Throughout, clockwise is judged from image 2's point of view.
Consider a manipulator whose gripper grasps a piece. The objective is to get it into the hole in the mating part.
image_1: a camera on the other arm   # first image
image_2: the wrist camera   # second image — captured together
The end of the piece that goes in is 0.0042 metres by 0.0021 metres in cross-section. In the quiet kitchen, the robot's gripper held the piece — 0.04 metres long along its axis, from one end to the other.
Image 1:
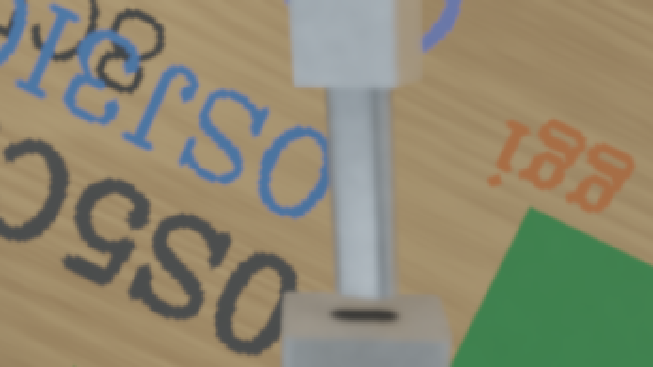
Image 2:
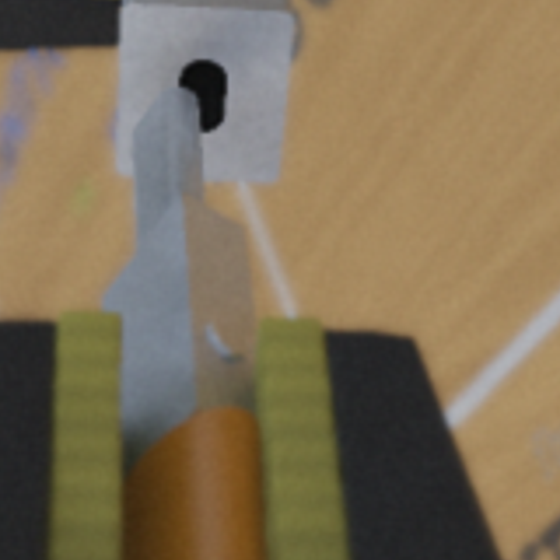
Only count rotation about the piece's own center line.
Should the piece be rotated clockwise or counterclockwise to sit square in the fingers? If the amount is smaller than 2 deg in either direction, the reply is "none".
counterclockwise
